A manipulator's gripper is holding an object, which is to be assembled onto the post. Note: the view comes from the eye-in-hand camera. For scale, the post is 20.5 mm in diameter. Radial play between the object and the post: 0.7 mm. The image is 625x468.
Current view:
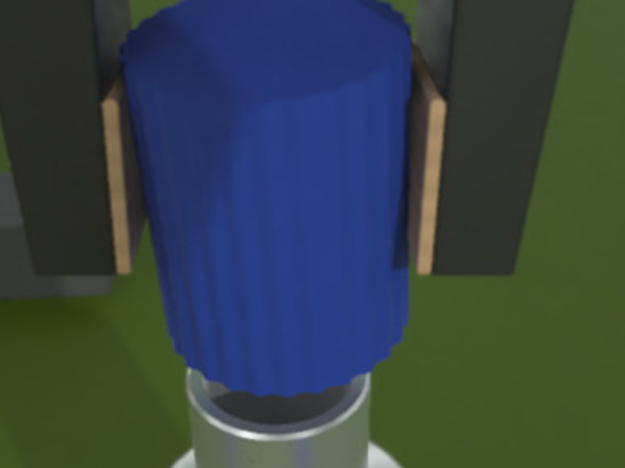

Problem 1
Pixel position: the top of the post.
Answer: (277, 372)

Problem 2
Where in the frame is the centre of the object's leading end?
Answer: (287, 309)

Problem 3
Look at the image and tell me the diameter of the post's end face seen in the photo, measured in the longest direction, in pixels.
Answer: 176

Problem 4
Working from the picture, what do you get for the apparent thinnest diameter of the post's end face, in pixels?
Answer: 115

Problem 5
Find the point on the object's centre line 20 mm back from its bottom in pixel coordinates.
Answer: (273, 147)

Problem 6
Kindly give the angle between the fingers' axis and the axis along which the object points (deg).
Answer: 9

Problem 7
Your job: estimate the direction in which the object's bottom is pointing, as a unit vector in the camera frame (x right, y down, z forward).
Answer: [0.07, 0.82, 0.56]

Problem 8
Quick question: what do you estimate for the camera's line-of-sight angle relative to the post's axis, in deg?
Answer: 50

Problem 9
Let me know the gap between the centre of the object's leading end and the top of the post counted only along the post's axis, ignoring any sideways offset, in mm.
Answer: 8.6

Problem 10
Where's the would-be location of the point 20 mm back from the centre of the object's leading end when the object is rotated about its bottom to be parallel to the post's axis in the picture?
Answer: (281, 141)

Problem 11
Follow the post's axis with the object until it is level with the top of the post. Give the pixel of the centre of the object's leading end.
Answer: (289, 372)

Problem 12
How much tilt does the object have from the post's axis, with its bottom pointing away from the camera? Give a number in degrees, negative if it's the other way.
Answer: 3

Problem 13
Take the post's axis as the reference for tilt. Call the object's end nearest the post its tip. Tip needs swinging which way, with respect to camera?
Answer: Toward the camera.

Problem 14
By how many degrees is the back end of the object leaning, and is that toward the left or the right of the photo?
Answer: 2°, toward the left.

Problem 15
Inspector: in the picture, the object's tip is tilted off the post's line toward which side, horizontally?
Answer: Right

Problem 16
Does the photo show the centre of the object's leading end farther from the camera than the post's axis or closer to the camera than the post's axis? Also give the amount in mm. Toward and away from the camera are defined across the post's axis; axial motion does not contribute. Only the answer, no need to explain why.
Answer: 0.1 mm closer

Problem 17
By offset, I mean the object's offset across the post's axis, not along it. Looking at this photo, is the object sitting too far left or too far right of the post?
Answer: It's sitting too far right.
